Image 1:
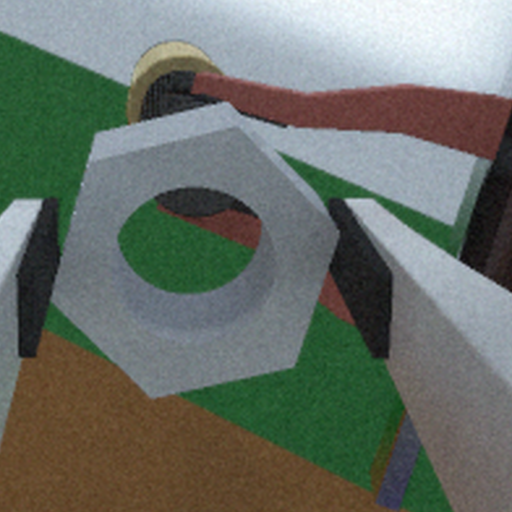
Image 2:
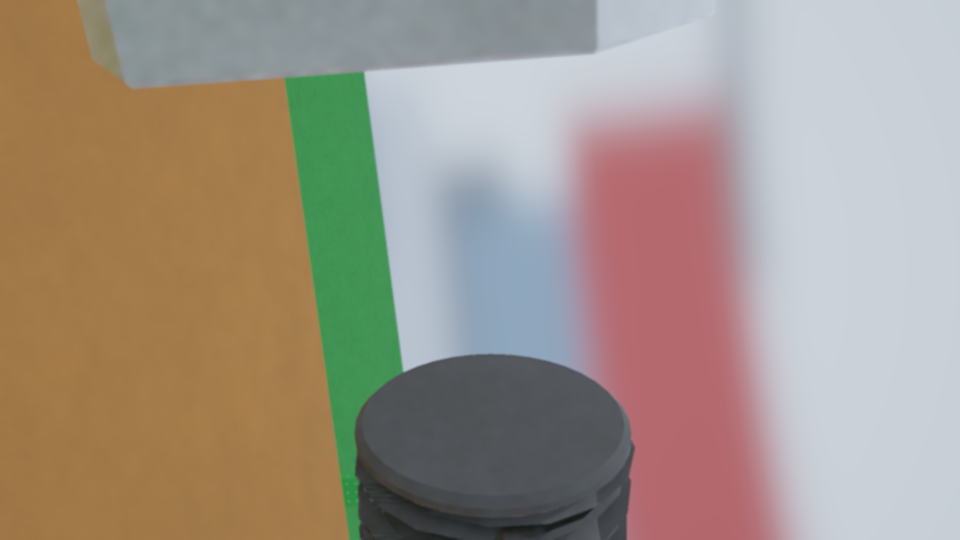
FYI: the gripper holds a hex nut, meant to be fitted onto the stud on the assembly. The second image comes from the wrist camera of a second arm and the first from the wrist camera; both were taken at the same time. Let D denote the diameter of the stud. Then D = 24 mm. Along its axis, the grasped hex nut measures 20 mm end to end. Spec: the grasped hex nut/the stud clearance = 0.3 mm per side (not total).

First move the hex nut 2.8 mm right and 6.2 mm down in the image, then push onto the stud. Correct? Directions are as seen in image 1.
Not yet. That move goes the wrong way. Swing the hex nut's back end 4° up in the image, pivoting on its leading end. Move the hex nut 2.8 mm right and 6.2 mm up in the image. Then slide it straight on.

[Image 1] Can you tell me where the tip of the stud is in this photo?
(197, 161)

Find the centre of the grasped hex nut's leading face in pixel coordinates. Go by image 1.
(188, 225)

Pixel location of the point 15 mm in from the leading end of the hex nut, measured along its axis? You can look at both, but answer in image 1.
(192, 254)

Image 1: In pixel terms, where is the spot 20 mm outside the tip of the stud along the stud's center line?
(202, 179)

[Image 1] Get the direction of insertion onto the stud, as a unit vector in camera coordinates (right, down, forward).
[0.02, -0.14, 0.99]

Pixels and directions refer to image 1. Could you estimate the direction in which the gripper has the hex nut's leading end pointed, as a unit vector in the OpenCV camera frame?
[0.02, -0.22, 0.98]

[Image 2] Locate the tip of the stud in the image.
(492, 412)

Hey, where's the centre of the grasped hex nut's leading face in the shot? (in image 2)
(400, 39)

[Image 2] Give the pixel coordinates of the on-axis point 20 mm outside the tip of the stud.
(494, 179)

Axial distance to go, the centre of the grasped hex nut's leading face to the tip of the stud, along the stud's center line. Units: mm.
29.9 mm

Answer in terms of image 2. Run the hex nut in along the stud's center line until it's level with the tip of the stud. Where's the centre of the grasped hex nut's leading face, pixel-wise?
(413, 406)

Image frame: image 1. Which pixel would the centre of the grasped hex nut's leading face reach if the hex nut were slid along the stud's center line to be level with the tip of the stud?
(182, 191)
